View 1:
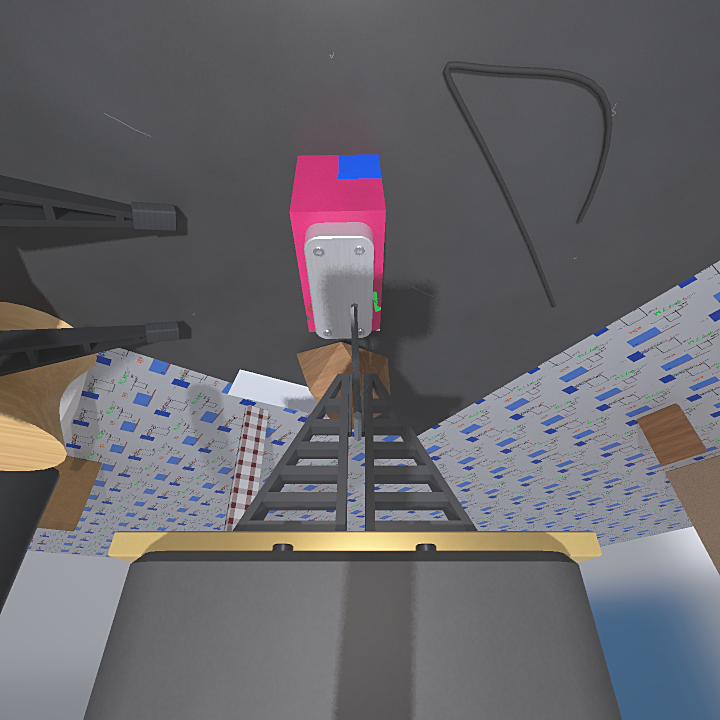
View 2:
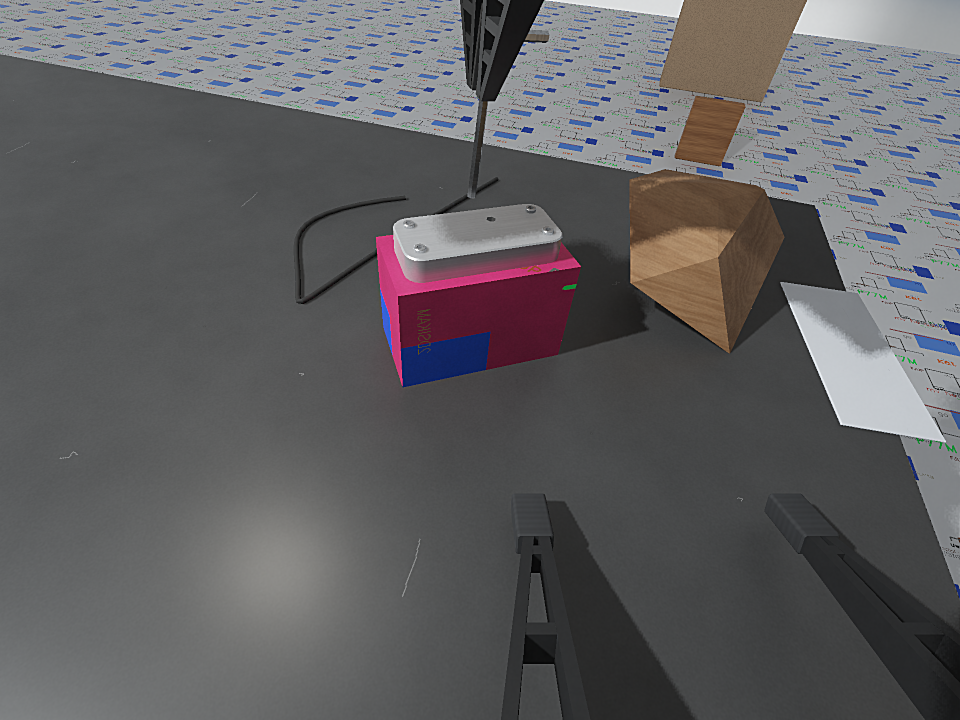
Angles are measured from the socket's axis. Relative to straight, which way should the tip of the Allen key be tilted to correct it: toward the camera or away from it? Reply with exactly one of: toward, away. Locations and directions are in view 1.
away

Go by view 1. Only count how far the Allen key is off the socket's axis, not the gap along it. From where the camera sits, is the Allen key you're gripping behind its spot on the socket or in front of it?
In front
